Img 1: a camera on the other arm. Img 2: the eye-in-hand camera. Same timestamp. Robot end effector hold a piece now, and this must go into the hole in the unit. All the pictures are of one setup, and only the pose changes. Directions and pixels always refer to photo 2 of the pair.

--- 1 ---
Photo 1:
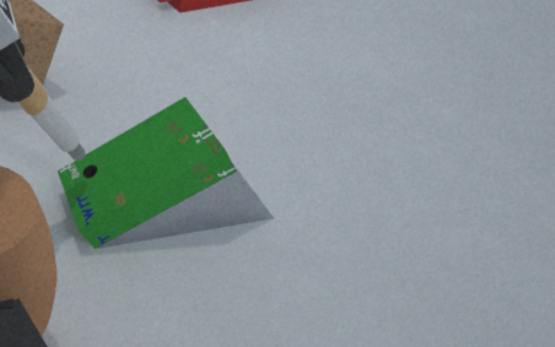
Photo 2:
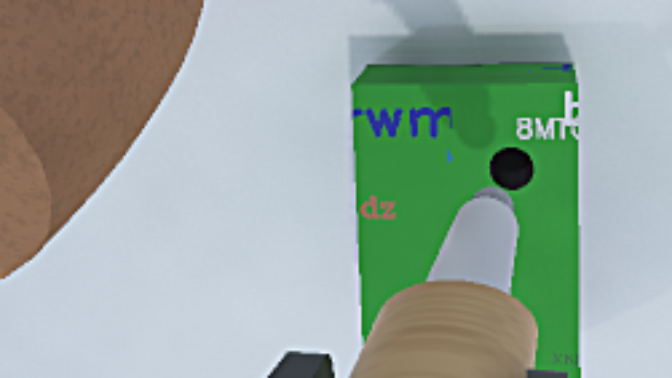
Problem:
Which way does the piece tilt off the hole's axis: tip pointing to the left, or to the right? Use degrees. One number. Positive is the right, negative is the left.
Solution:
3
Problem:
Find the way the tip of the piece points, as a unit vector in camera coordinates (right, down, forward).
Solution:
[0.15, -0.14, 0.98]
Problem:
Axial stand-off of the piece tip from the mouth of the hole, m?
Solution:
0.0108 m

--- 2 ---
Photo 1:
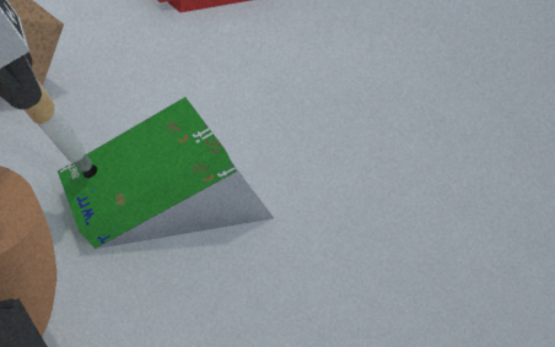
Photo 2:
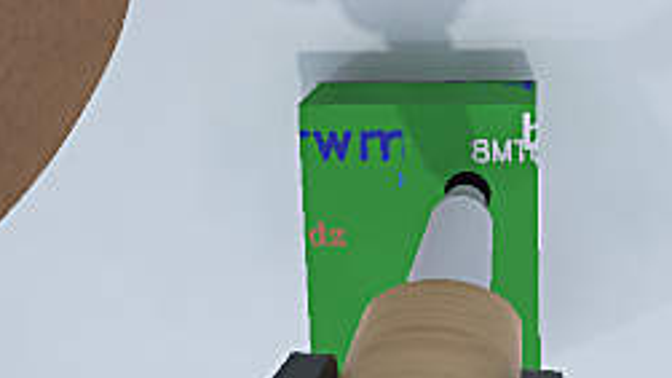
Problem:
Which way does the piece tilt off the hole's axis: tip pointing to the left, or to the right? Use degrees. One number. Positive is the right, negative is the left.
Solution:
0
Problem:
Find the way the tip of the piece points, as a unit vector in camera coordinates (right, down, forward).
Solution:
[0.10, -0.14, 0.98]
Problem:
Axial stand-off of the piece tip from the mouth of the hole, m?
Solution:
0.0028 m

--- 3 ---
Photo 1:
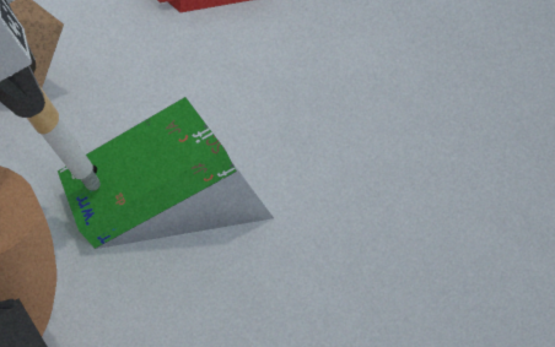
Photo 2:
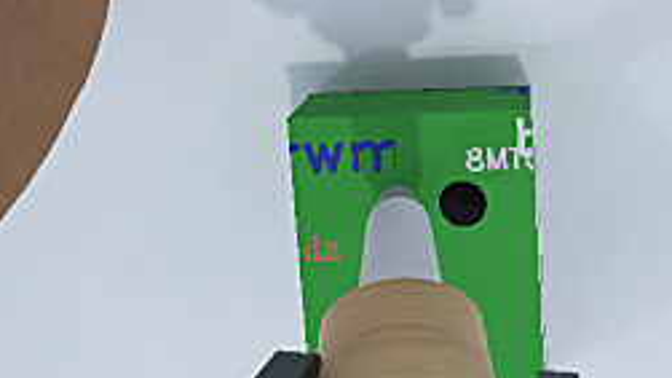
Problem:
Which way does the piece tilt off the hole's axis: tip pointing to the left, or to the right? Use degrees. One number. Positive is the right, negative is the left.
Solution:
-8
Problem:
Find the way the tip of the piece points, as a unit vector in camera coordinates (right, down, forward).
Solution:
[-0.05, -0.14, 0.99]
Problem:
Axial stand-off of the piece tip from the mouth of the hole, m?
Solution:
0.0004 m

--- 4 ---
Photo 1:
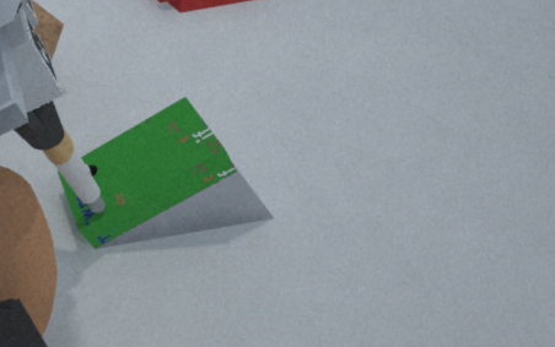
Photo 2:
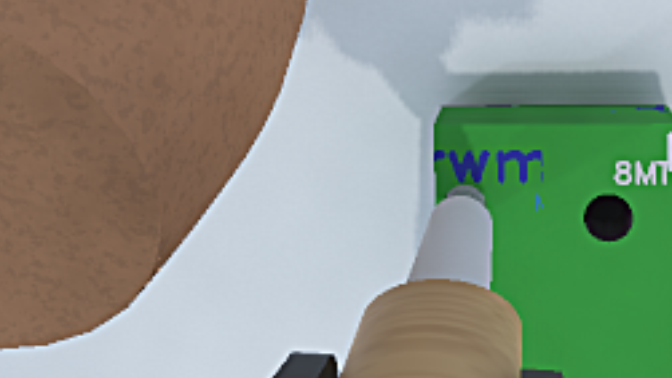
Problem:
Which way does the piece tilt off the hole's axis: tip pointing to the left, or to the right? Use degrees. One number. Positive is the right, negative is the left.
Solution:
1
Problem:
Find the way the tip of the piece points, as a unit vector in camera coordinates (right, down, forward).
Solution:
[0.10, -0.14, 0.98]
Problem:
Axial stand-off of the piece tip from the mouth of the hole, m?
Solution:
0.0003 m

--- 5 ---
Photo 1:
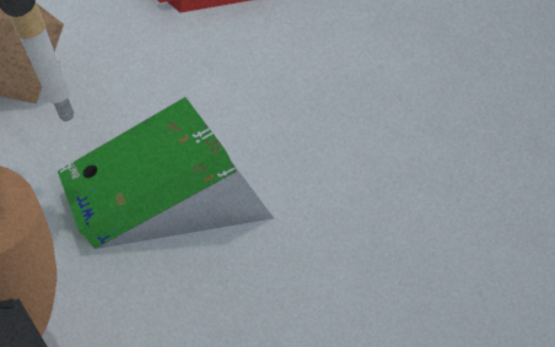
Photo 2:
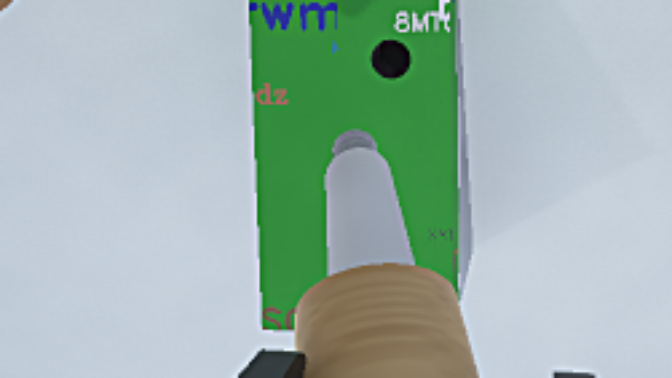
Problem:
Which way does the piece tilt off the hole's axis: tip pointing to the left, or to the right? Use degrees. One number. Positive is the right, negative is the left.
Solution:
-14
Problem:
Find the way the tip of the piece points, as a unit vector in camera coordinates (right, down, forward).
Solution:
[-0.14, -0.31, 0.94]
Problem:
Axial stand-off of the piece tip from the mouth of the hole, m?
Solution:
0.0269 m

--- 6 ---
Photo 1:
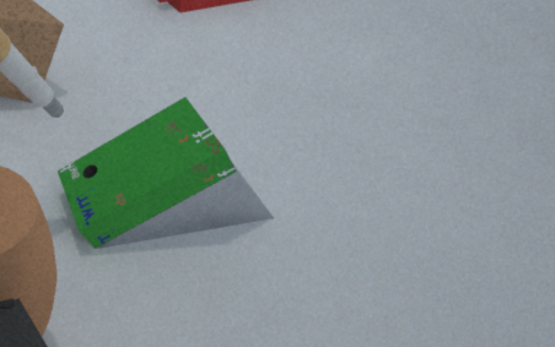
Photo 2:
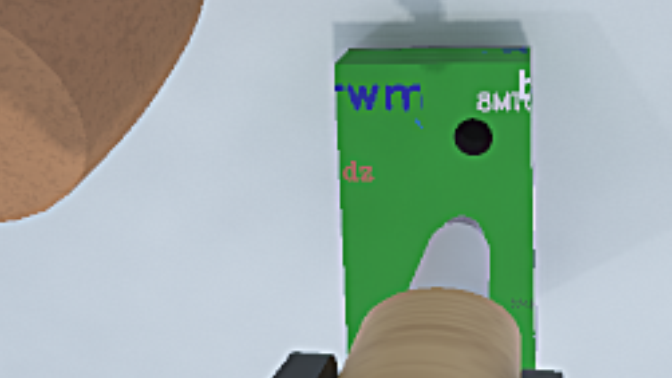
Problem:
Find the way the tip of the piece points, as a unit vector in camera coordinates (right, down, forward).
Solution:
[0.09, -0.05, 0.99]
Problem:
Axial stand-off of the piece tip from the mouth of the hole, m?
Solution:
0.0298 m
